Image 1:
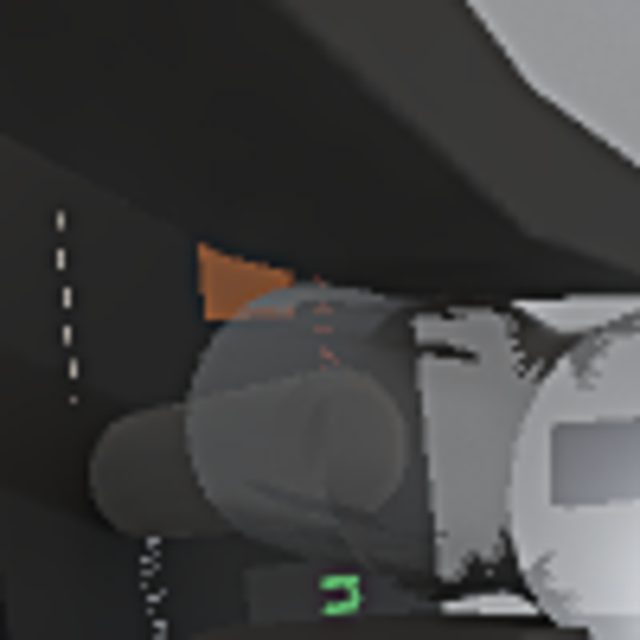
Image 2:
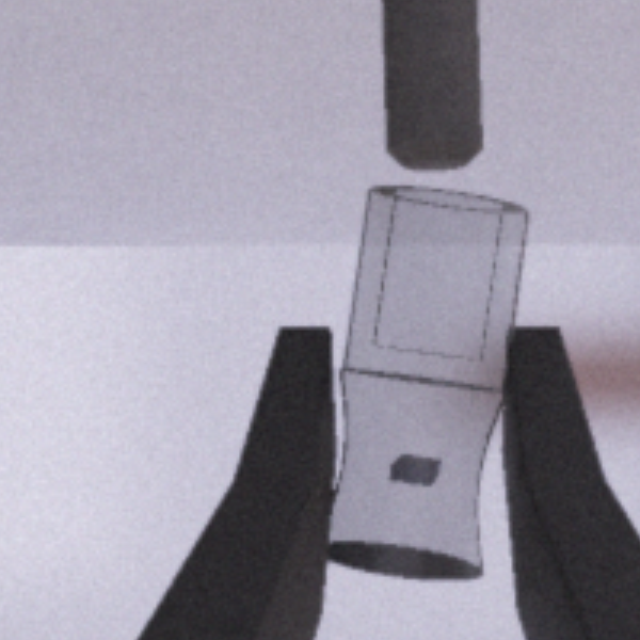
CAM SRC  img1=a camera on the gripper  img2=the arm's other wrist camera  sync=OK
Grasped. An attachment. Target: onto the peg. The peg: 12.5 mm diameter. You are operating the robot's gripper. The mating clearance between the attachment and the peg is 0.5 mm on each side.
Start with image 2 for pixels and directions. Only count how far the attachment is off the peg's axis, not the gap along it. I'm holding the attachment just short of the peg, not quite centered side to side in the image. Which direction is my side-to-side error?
Rightward.
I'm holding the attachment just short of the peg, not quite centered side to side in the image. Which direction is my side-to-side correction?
Leftward.
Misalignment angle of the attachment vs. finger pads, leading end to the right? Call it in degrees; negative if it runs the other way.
8
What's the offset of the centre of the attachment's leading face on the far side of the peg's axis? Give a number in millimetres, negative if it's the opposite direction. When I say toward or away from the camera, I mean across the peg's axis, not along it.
-6.8
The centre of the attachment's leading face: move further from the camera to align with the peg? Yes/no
Yes
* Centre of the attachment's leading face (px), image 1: (304, 417)
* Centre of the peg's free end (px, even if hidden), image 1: (351, 443)
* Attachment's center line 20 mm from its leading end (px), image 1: (441, 443)
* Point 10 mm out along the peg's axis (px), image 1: (411, 433)
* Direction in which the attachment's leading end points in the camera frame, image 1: [-0.63, -0.15, 0.76]
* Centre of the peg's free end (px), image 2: (435, 165)
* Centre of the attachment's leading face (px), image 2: (448, 199)
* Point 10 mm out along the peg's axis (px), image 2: (437, 242)
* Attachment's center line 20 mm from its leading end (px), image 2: (426, 361)
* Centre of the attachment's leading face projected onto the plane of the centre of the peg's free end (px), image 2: (447, 155)
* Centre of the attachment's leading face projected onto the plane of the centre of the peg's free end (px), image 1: (273, 422)
